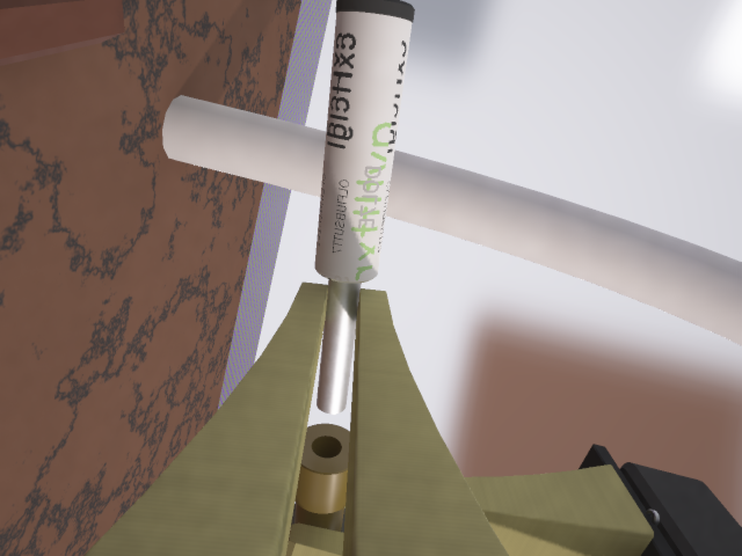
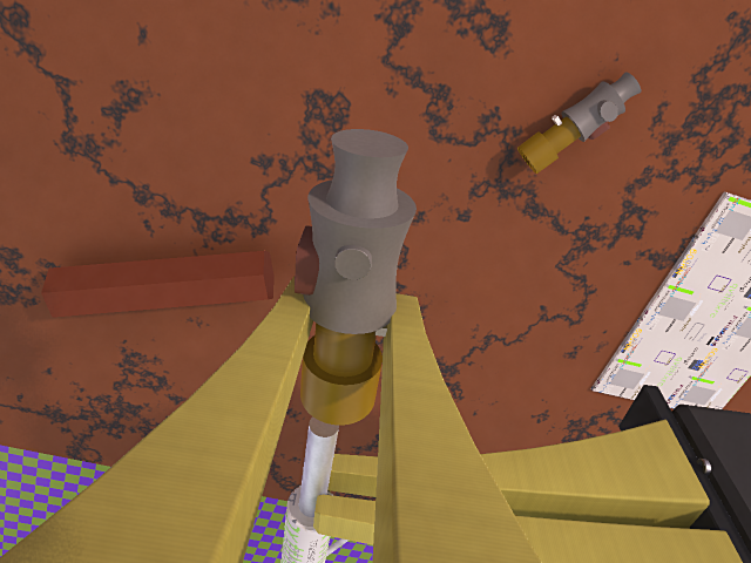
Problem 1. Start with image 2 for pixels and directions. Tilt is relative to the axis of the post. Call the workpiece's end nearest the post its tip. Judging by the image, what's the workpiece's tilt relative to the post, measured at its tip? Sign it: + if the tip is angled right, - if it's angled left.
2°
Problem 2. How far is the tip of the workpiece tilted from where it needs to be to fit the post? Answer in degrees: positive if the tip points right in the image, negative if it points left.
+2°
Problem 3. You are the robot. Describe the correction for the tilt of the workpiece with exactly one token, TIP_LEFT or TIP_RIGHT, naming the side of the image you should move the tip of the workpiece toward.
TIP_LEFT
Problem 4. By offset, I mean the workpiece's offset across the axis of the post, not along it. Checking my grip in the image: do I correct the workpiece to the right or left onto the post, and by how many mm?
Left, 2 mm
